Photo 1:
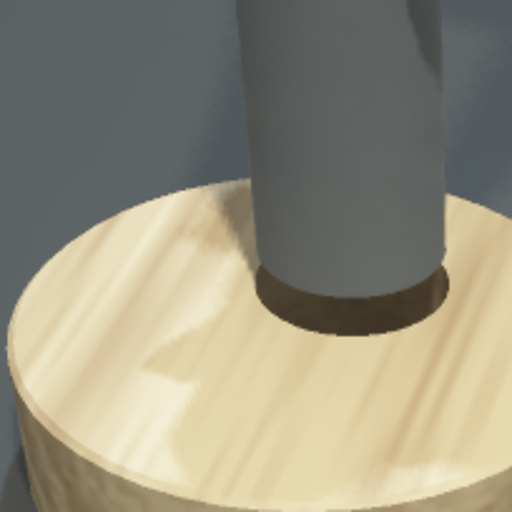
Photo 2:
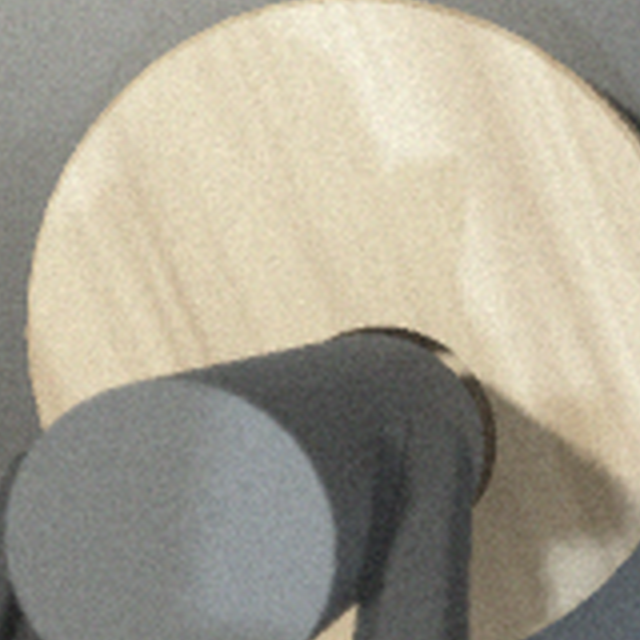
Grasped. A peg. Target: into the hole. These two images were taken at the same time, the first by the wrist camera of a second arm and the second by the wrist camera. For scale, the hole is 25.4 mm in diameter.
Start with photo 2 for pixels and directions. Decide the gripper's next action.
It's lined up and straight, so slide it straight in.
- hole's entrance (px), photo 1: (352, 282)
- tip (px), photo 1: (351, 246)
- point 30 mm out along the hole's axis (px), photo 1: (343, 71)
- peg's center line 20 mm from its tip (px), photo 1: (344, 105)
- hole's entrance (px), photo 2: (383, 439)
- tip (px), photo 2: (372, 446)
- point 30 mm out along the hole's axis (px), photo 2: (311, 473)
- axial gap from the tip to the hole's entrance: 5.4 mm
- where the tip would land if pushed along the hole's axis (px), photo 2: (383, 440)
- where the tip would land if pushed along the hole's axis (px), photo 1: (353, 281)
